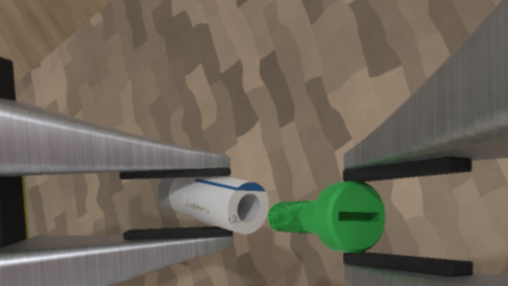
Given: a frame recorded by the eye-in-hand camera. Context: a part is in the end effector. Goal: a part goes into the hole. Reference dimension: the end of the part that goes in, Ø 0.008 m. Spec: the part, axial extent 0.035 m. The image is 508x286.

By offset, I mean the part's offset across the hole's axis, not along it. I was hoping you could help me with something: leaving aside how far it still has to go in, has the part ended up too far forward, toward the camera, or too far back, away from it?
forward
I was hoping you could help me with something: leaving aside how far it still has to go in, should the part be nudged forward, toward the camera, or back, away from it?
back
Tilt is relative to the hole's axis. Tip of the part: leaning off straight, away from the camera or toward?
Away
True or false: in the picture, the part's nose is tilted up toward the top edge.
False
